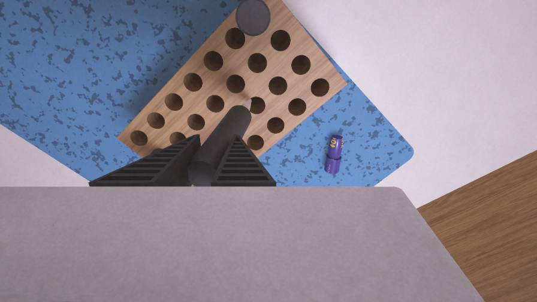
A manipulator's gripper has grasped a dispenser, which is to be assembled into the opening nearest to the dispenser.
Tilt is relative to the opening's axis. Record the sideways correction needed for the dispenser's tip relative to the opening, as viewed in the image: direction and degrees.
Left, 7°

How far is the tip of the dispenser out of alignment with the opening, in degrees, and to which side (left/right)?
7 degrees, right

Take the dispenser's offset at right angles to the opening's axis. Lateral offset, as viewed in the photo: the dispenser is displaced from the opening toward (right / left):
Left

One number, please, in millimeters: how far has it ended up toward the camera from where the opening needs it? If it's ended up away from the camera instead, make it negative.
+3.5 mm
